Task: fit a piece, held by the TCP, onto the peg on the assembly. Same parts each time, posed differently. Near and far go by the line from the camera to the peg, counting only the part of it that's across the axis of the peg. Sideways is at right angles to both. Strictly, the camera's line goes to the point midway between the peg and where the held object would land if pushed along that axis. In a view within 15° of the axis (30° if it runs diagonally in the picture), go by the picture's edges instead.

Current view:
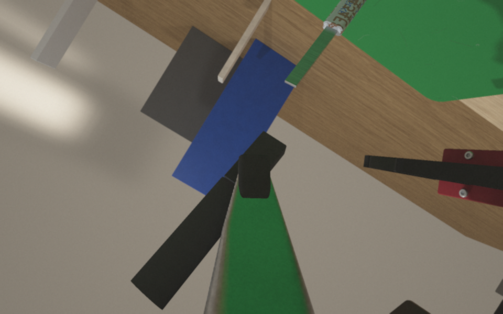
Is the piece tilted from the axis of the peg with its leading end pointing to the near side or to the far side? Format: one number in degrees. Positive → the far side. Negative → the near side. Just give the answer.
7
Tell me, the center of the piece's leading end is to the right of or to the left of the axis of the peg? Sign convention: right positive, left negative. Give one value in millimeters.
8.6
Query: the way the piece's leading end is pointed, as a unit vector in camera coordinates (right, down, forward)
[0.60, -0.70, 0.40]
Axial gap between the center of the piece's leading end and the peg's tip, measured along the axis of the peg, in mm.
25.1 mm

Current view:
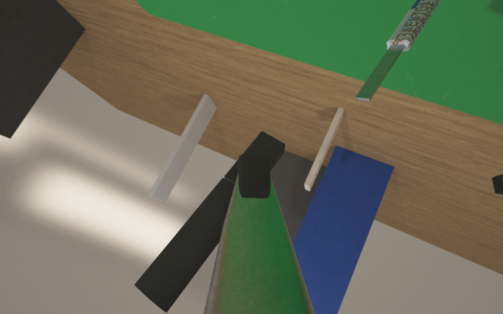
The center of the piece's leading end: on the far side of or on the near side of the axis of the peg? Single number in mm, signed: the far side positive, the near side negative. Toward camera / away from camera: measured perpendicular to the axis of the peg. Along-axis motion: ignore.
15.6
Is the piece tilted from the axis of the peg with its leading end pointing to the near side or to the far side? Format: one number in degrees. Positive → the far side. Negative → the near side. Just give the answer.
0
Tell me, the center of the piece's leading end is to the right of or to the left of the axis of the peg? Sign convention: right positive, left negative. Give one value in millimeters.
-17.7
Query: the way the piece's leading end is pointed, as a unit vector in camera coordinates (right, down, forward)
[0.57, -0.72, 0.40]
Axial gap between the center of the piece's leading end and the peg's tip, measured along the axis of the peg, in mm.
27.9 mm

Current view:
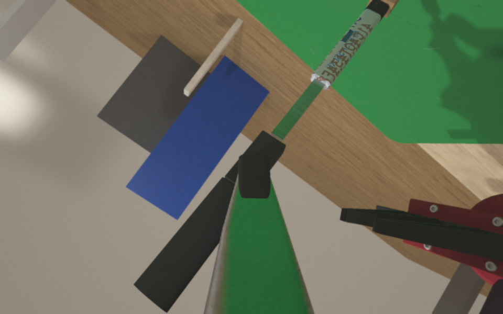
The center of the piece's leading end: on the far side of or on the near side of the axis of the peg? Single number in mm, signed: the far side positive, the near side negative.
0.0
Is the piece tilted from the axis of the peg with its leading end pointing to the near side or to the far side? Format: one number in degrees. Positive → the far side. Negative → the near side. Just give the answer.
0
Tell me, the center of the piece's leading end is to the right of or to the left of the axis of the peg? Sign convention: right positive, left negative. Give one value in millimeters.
0.0
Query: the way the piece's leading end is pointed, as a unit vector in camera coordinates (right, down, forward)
[0.57, -0.72, 0.40]
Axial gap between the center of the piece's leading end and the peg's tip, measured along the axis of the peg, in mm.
2.5 mm

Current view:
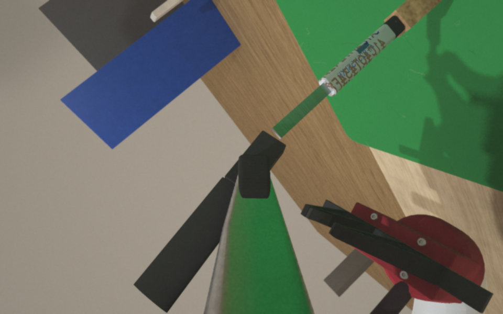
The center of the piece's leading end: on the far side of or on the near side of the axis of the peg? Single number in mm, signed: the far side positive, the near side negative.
-0.4
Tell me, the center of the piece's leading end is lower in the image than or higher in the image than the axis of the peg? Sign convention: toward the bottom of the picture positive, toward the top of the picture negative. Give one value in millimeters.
1.6
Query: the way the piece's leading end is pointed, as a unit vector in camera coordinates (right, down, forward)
[0.57, -0.72, 0.40]
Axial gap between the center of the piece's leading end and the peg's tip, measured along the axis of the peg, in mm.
3.7 mm

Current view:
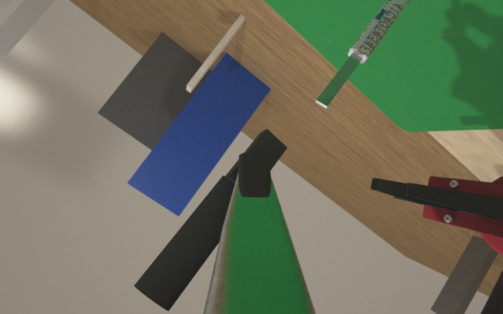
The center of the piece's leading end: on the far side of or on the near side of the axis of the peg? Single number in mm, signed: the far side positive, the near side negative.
-0.5
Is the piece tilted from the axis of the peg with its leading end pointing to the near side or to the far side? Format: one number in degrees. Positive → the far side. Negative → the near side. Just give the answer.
-2
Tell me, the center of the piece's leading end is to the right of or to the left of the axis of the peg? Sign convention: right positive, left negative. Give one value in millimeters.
-6.5
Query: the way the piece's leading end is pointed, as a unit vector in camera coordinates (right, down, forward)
[0.58, -0.73, 0.36]
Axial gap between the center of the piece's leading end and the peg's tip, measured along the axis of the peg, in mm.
27.7 mm

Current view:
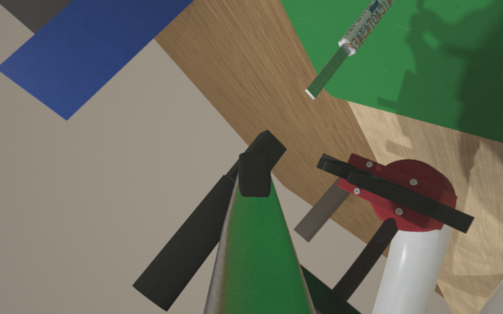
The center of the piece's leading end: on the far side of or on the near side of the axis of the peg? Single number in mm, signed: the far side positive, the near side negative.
0.0
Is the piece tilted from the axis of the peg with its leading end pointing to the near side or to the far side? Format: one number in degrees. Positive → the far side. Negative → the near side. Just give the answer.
0
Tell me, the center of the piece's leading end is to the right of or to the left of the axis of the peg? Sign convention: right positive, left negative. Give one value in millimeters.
-0.1
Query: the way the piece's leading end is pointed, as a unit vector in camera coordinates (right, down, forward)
[0.57, -0.71, 0.40]
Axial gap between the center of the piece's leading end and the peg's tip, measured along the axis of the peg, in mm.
28.6 mm

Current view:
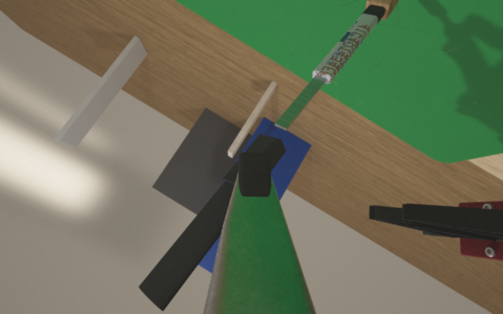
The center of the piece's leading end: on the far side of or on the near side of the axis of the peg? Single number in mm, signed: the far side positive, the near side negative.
0.1
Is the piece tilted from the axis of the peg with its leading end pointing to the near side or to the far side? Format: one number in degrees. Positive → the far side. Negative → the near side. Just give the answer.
-3
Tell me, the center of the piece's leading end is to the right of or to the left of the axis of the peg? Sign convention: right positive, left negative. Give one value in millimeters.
1.5
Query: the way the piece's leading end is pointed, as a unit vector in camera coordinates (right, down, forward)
[0.57, -0.72, 0.40]
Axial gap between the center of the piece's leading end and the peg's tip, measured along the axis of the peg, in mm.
7.7 mm

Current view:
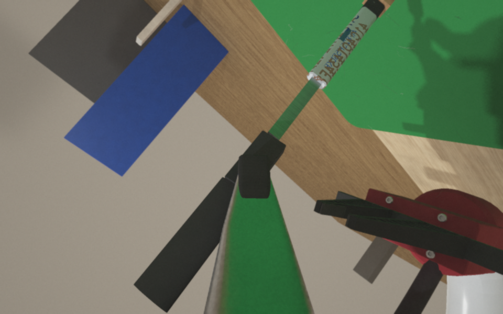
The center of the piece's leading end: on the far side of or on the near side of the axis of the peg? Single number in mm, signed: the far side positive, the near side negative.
0.0
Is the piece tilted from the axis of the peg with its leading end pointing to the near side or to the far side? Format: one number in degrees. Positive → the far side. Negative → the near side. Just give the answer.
0
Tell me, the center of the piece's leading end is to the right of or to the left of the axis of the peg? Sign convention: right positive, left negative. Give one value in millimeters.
1.2
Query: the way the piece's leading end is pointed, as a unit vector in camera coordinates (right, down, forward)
[0.57, -0.72, 0.40]
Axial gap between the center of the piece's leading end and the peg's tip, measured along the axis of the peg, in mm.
1.8 mm
